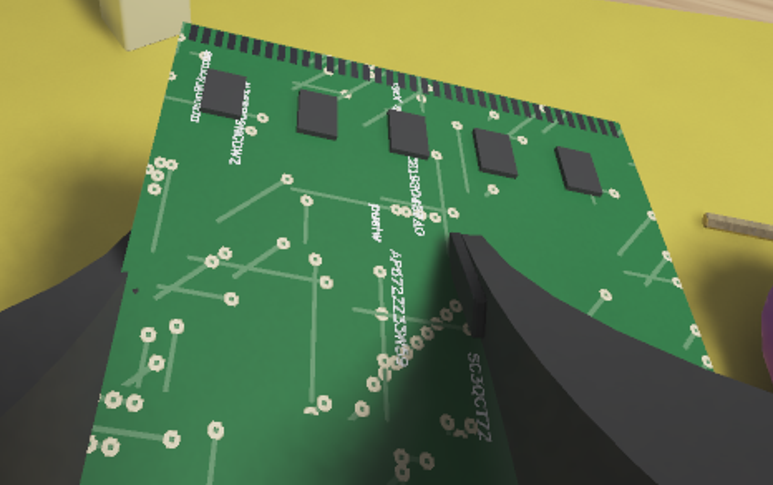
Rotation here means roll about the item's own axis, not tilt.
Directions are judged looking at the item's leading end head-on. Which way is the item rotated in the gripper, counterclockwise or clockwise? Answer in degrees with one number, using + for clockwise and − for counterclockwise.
-15

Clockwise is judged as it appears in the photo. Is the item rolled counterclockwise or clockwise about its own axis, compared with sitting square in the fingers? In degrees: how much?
Clockwise, 15 degrees

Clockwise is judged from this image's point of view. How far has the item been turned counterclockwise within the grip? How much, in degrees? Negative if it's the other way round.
-15

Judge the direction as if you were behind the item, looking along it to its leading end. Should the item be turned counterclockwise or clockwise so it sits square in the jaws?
Counterclockwise
